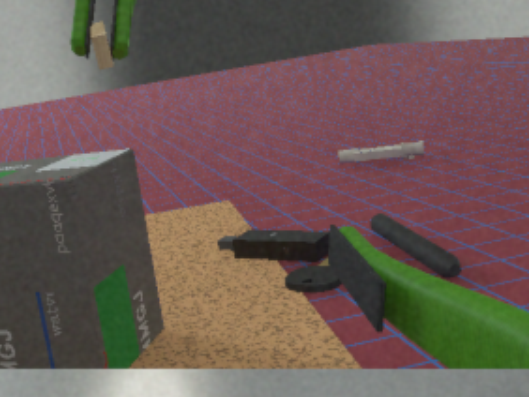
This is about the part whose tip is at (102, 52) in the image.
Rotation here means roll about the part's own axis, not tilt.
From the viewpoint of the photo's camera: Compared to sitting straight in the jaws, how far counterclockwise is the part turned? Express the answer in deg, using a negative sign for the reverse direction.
+18

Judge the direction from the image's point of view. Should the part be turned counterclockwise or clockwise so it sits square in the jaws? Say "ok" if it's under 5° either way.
clockwise

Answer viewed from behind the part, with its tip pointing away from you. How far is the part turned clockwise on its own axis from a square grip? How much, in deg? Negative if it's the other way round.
+18
